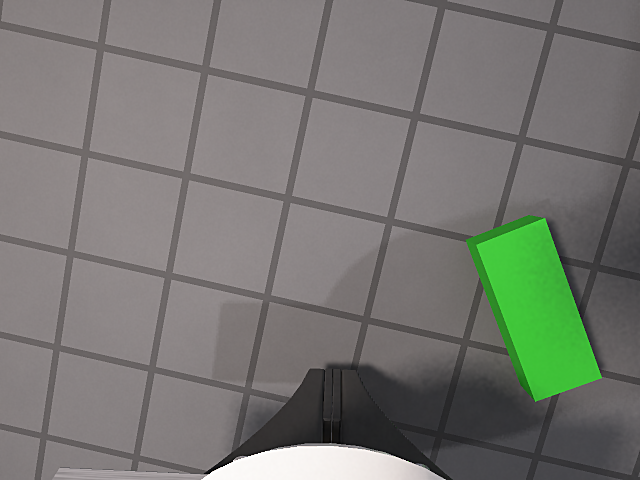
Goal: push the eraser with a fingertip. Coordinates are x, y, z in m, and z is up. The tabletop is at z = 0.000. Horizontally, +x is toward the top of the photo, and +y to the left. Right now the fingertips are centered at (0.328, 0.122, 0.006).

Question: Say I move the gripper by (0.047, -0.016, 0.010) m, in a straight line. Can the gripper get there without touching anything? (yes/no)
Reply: yes
